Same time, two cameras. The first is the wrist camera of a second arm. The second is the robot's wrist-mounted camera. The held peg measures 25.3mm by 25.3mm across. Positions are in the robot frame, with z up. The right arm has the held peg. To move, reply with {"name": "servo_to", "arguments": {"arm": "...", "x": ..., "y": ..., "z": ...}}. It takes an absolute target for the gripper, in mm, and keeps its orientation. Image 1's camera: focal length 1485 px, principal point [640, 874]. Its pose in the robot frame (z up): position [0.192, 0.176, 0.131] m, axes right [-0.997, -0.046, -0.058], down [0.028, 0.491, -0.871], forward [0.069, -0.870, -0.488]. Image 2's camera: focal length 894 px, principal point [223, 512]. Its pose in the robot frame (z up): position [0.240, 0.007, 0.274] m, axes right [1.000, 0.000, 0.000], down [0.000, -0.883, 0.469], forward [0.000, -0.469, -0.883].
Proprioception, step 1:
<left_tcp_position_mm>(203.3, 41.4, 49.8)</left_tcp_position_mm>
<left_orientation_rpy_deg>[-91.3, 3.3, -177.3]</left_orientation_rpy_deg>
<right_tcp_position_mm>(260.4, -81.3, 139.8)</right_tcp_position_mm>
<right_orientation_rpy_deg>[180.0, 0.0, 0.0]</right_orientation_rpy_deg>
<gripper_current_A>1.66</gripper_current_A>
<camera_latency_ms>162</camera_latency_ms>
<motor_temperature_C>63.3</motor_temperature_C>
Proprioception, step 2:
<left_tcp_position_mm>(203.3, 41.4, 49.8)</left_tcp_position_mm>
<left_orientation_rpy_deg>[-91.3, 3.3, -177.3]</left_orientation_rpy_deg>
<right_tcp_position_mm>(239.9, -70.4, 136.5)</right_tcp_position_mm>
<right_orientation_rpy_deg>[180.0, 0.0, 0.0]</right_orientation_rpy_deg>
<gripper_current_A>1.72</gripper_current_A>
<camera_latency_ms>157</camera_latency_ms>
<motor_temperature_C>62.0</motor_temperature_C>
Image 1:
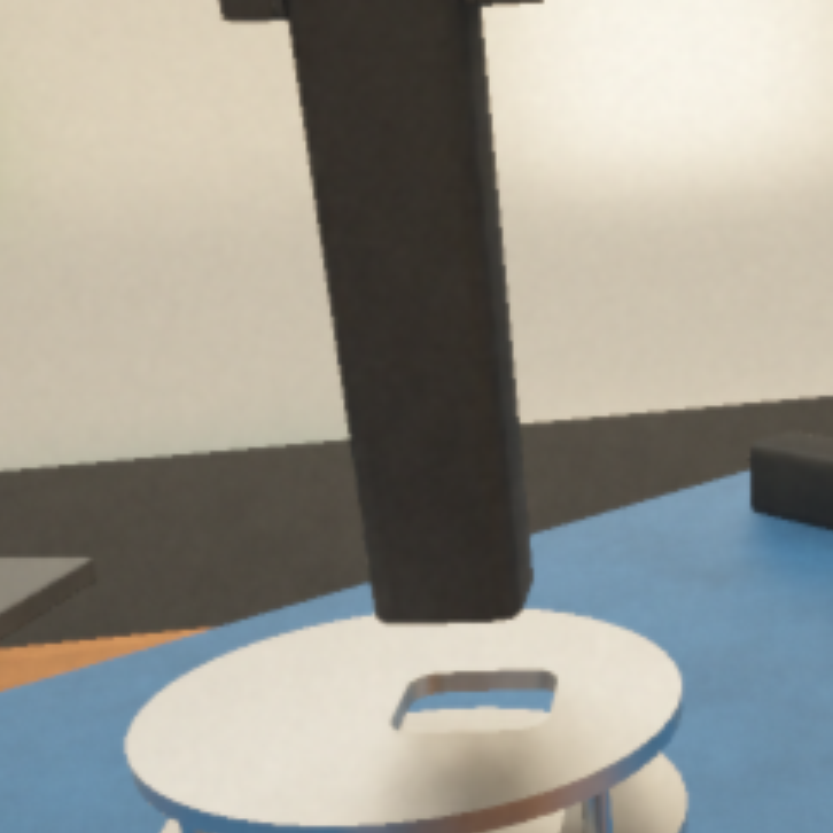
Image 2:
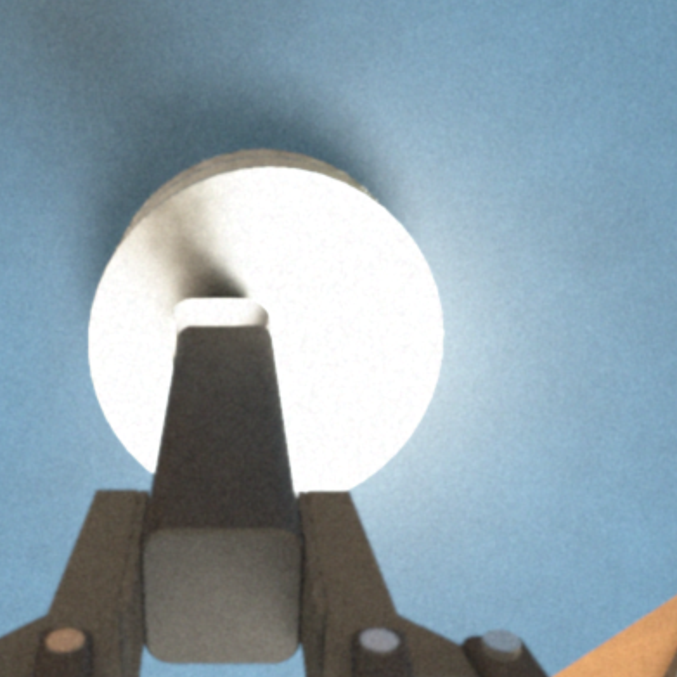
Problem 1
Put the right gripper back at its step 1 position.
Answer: {"name": "servo_to", "arguments": {"arm": "right", "x": 260.4, "y": -81.3, "z": 139.8}}
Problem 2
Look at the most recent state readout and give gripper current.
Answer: 1.72 A
